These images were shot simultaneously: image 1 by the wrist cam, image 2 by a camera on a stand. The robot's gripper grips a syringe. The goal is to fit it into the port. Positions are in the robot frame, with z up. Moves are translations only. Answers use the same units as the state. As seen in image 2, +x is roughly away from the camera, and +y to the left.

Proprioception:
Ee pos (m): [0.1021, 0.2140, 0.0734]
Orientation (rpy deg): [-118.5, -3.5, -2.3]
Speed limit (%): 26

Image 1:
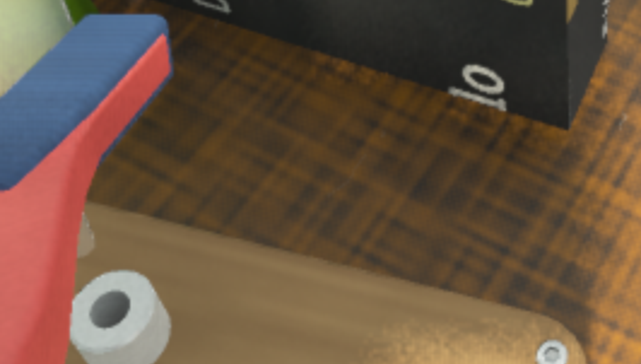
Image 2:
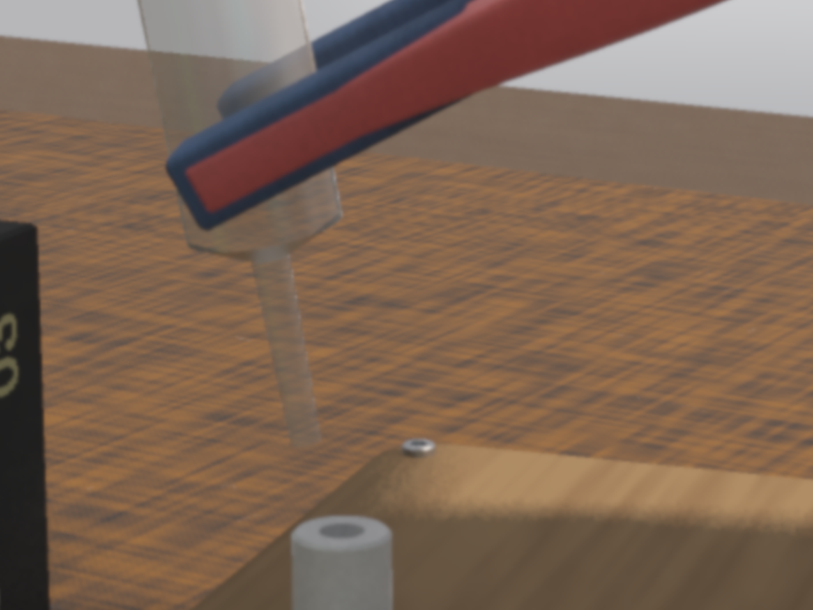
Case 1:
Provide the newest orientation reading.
[-118.5, -3.5, -2.3]

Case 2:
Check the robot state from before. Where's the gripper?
[0.1021, 0.2140, 0.0734]
